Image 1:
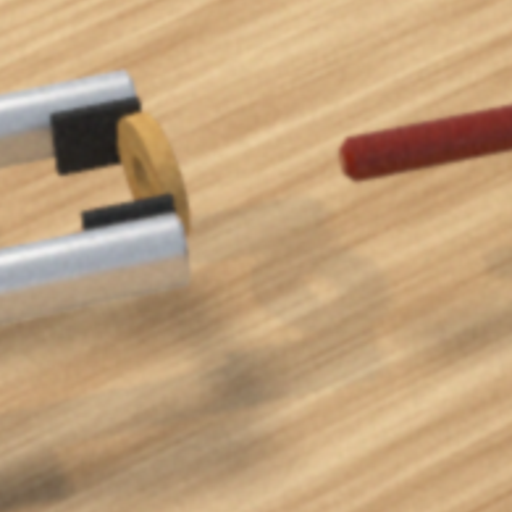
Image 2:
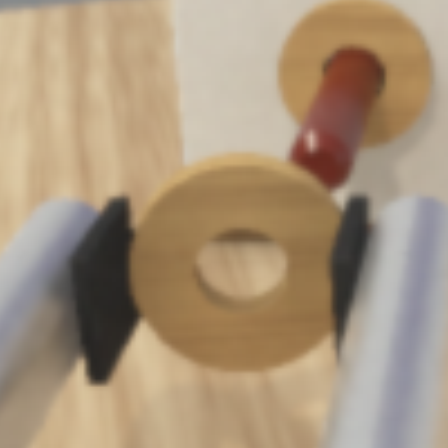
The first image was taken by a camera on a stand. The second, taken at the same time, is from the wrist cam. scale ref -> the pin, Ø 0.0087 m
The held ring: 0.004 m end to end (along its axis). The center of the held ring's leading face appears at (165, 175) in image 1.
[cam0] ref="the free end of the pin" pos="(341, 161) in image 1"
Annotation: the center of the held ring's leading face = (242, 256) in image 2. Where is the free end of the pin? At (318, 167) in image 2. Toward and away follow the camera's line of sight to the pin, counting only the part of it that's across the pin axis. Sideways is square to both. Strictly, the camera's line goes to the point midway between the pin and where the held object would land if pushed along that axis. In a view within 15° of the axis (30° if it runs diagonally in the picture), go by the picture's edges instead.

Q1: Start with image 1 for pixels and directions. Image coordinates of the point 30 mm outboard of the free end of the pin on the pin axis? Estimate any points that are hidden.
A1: (184, 193)

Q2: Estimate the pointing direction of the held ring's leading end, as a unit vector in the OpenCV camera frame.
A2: [0.90, -0.33, 0.27]

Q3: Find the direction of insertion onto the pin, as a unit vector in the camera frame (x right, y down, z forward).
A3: [0.96, -0.21, 0.17]

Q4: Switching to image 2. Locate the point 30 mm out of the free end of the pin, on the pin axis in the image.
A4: (283, 259)

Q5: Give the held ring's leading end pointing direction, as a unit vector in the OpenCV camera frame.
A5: [-0.16, -0.41, 0.90]

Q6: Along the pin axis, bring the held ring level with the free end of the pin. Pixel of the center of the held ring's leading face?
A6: (286, 156)

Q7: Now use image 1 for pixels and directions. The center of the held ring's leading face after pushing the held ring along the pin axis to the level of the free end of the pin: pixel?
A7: (335, 140)

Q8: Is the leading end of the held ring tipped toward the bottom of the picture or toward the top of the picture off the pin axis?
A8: up

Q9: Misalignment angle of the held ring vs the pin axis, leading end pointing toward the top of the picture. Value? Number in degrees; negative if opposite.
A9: 7

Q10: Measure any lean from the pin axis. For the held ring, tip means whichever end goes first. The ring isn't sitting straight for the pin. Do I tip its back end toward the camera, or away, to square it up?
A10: Away

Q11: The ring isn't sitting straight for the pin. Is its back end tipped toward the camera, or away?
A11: Toward

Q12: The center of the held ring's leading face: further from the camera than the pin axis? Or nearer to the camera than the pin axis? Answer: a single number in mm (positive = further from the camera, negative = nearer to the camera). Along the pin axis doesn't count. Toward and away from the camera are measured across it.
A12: 2

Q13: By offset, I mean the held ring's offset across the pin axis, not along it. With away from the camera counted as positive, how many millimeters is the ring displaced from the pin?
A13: 2 mm
